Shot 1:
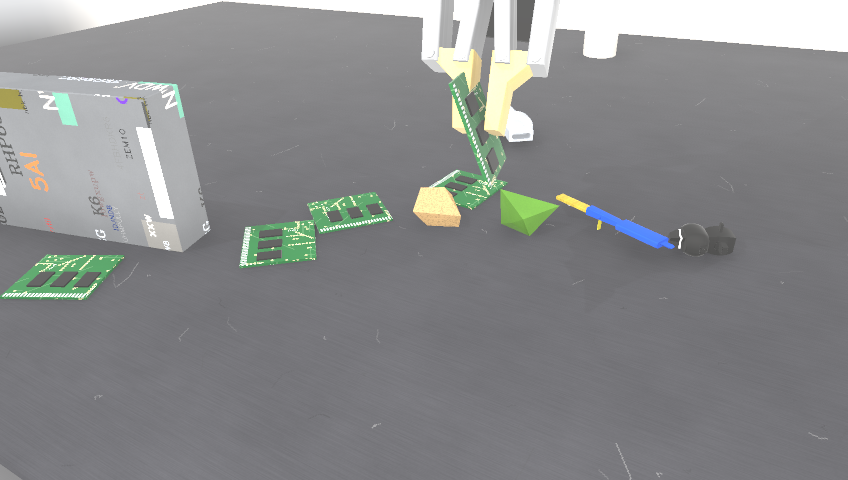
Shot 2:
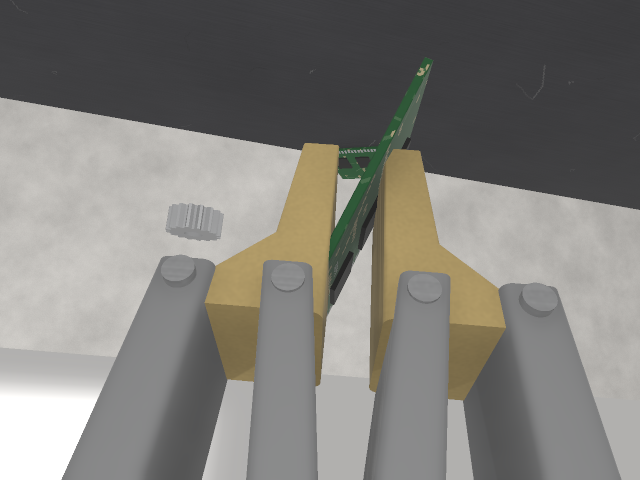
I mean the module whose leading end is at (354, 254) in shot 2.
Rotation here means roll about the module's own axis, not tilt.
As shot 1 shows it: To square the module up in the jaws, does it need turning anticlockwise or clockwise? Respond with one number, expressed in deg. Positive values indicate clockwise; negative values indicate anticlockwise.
22

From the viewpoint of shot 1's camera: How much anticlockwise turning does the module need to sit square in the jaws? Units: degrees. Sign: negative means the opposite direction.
-22

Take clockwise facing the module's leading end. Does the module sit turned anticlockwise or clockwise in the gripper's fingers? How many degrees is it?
22 degrees anticlockwise

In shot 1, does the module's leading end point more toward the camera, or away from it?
toward
